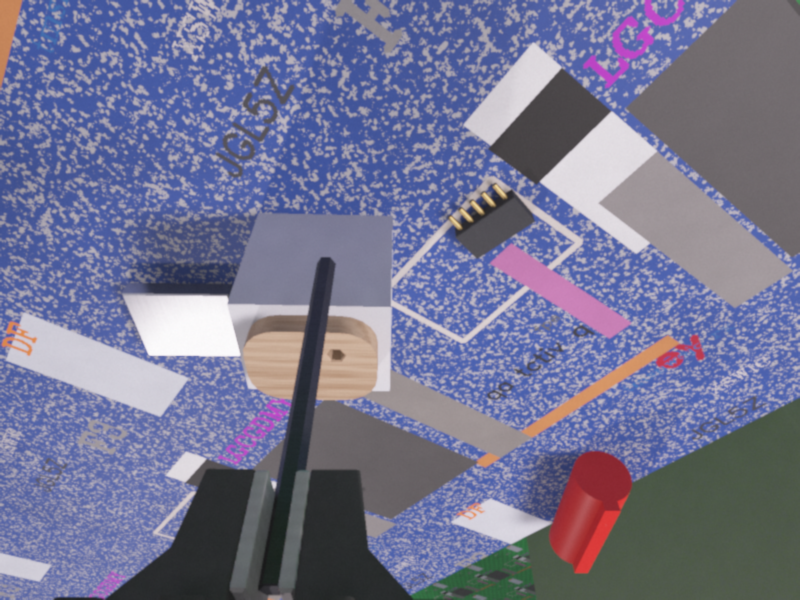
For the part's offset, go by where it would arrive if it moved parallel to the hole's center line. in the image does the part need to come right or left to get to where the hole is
right
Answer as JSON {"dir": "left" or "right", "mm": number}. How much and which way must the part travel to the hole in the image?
{"dir": "right", "mm": 6.3}
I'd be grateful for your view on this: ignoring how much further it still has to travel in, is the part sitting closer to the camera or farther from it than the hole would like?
closer
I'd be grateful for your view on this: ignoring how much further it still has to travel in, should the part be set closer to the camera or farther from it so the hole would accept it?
farther
